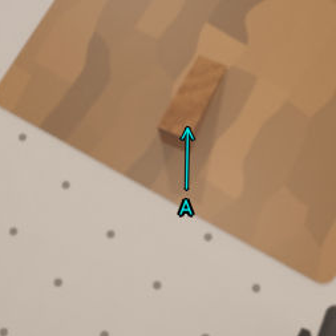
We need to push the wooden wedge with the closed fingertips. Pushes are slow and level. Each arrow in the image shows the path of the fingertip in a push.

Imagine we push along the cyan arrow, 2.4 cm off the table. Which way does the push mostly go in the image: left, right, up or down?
up

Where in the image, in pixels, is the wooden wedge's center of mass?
(188, 111)

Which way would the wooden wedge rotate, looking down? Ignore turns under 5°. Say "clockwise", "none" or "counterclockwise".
none
